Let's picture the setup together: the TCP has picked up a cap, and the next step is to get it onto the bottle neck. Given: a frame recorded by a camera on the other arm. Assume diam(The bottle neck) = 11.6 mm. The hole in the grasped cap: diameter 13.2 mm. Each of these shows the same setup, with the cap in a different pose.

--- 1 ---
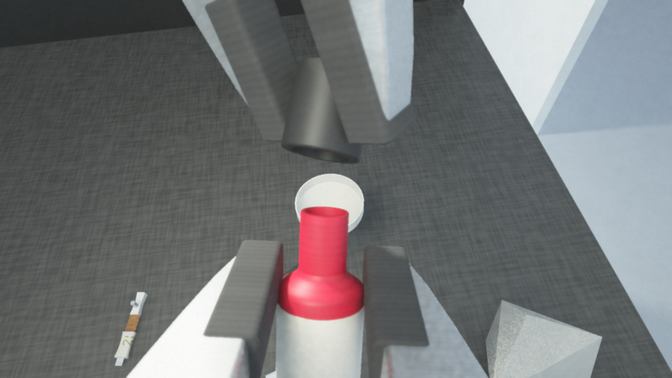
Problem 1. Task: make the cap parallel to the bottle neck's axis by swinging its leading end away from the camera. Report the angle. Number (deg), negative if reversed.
12.5
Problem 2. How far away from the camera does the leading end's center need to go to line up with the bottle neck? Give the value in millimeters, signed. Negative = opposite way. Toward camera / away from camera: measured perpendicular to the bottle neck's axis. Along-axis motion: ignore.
5
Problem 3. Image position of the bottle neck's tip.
[324, 211]
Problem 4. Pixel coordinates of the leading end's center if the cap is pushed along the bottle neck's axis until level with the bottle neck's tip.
[317, 215]

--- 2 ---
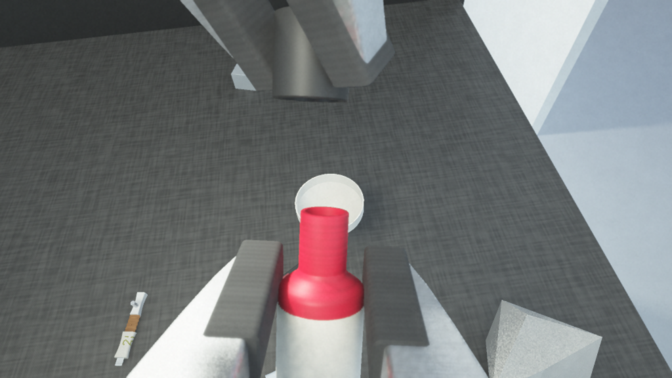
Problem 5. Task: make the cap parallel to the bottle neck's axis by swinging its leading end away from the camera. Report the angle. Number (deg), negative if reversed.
0.0
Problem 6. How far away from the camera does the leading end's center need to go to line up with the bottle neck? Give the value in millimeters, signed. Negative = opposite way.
-3
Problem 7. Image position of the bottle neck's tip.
[324, 211]
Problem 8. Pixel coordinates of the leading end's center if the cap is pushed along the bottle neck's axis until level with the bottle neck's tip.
[306, 208]

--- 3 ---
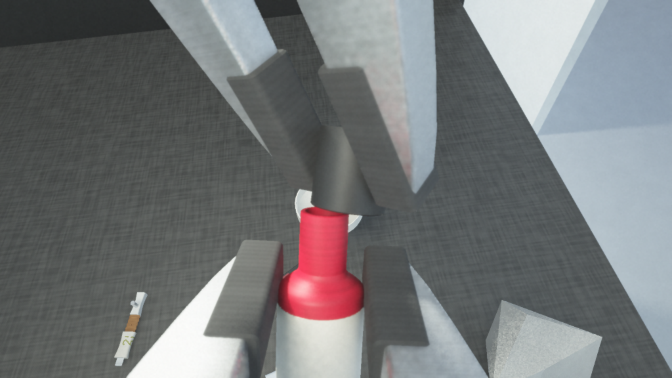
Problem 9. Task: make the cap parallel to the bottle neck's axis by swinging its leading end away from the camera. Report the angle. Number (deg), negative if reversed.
2.9
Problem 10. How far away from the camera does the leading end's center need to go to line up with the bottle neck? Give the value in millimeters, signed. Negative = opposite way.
0
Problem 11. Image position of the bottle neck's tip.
[324, 211]
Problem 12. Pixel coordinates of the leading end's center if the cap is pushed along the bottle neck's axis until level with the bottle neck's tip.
[347, 212]

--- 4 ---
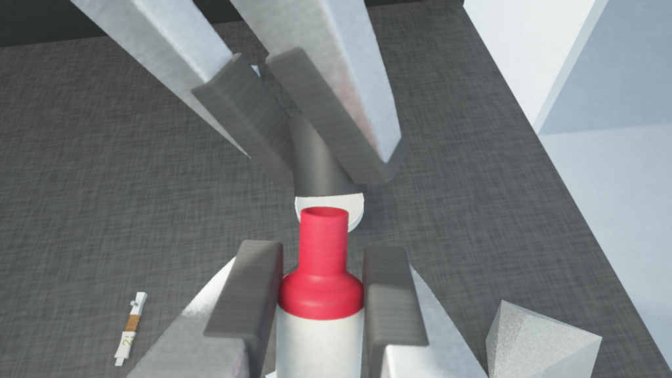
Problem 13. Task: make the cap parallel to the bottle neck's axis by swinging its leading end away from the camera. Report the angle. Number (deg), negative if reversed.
6.3
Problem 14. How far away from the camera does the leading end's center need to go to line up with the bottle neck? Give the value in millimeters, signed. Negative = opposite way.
-2
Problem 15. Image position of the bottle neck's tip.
[324, 211]
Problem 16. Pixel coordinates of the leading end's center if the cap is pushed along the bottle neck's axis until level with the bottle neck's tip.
[330, 210]

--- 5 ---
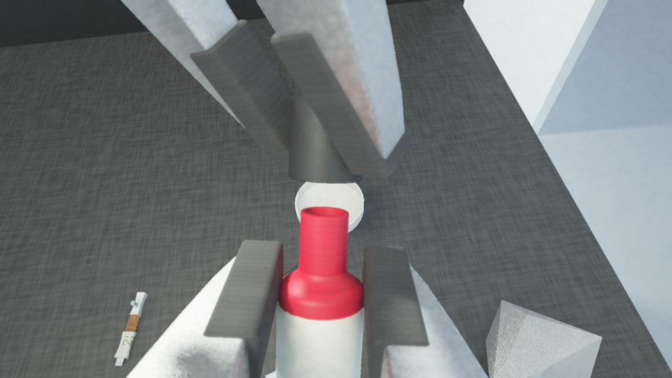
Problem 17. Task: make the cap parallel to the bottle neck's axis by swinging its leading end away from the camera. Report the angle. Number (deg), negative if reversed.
0.0
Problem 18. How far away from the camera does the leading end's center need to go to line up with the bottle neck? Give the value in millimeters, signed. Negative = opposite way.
0
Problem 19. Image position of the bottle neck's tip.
[324, 211]
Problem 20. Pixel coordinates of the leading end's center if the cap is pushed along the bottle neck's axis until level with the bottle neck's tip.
[324, 211]

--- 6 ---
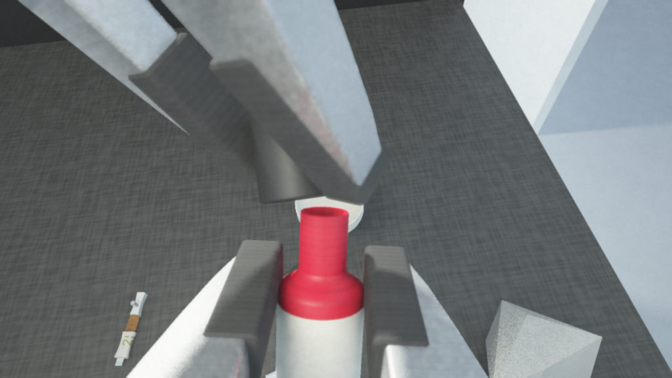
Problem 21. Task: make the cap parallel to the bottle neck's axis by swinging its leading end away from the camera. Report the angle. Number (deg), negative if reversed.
11.6
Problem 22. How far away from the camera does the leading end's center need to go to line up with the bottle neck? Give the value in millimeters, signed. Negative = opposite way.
11
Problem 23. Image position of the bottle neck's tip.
[324, 211]
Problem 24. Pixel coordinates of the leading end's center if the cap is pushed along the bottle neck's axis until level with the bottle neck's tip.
[301, 221]

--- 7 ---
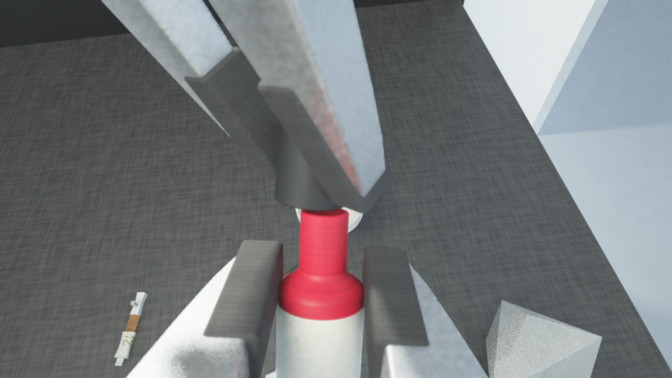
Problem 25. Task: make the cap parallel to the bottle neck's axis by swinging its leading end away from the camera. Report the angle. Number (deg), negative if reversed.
-4.3
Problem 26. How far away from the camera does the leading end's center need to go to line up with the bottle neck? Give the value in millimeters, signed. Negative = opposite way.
-3
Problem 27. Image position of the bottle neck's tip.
[324, 211]
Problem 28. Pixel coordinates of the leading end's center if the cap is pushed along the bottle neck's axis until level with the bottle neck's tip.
[310, 207]

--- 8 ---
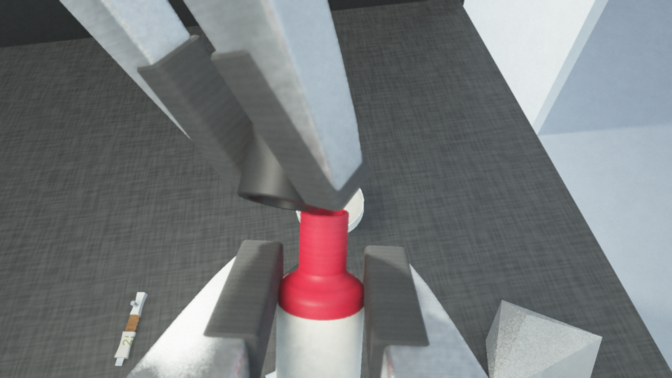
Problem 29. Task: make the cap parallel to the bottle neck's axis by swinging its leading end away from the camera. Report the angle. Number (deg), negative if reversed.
19.3
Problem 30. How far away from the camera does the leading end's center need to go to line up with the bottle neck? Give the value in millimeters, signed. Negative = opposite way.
8
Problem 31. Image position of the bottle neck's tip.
[324, 211]
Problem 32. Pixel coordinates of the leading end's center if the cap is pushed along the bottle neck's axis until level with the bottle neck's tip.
[278, 218]
